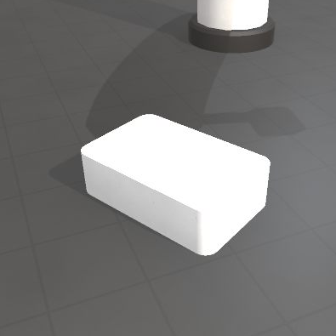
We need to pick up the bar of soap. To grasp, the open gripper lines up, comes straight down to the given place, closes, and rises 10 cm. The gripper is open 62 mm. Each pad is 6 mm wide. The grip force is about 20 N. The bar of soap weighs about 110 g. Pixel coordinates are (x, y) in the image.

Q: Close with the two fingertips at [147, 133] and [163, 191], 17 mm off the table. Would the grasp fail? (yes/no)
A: yes
